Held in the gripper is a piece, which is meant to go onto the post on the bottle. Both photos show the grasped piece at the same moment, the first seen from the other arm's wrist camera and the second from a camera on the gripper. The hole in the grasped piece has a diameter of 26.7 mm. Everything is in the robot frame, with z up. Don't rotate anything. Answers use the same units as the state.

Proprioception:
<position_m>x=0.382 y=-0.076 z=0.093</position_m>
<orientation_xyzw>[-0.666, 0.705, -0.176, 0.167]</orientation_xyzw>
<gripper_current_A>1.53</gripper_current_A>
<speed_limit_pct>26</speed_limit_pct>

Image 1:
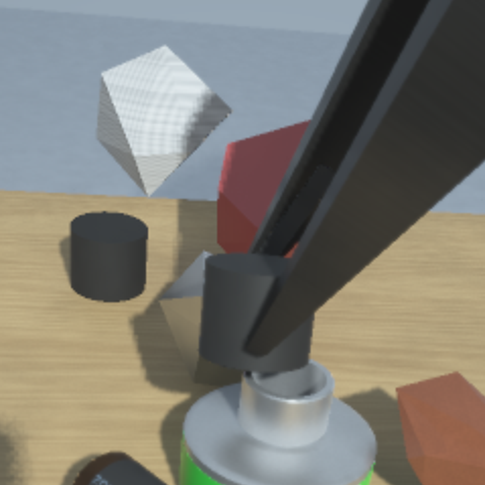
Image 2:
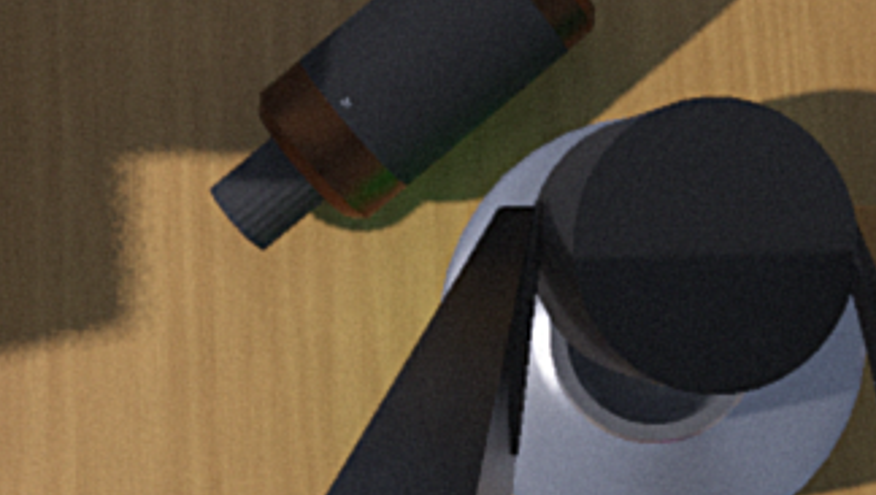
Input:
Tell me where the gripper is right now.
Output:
x=0.382 y=-0.076 z=0.093
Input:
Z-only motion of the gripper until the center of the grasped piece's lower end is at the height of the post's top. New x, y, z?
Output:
x=0.382 y=-0.076 z=0.087
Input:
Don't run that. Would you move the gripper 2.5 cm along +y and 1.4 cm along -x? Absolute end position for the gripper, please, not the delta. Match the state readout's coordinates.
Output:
x=0.368 y=-0.051 z=0.093
